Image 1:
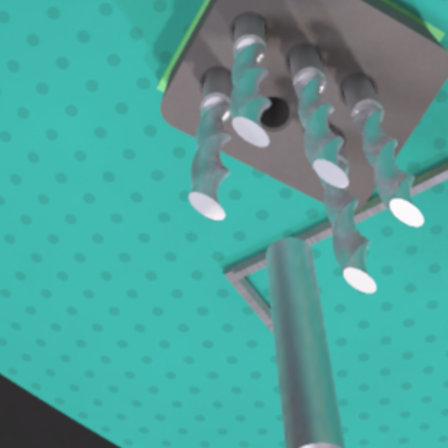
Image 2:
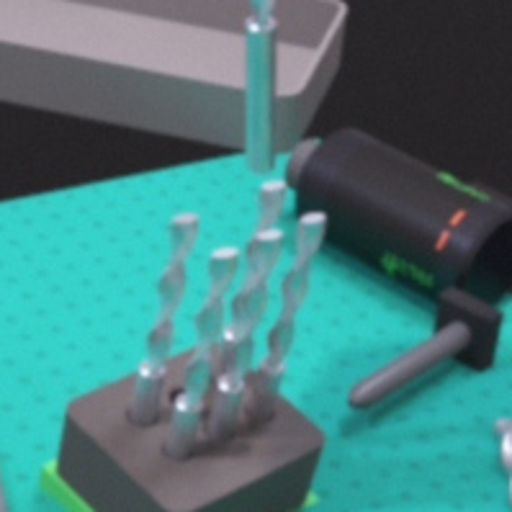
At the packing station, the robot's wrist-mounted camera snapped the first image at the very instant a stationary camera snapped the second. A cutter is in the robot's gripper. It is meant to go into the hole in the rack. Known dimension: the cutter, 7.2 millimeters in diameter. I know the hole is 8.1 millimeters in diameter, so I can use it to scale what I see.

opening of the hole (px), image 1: (273, 113)
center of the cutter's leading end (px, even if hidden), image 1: (288, 252)
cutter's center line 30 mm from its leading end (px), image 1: (309, 402)
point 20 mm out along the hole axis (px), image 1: (276, 143)
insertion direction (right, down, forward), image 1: [-0.05, -0.36, 0.93]
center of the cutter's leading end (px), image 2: (260, 168)
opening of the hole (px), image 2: (184, 396)
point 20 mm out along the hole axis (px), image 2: (197, 342)
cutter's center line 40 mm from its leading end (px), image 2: (261, 21)
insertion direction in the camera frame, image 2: [-0.20, 0.70, 0.69]
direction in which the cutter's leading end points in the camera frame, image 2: [0.00, 0.73, 0.69]
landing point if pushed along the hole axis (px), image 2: (202, 403)
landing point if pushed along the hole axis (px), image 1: (273, 92)

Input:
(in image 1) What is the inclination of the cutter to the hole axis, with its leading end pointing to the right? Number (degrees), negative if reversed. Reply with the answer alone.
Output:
-1

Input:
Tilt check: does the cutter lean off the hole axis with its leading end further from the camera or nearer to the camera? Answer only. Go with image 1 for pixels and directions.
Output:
nearer

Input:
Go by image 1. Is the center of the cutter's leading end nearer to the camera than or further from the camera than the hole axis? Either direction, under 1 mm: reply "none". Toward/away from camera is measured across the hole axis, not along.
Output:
nearer

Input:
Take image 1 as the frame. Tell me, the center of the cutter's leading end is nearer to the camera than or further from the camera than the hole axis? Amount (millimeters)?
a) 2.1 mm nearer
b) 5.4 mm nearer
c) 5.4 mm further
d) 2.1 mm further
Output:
b
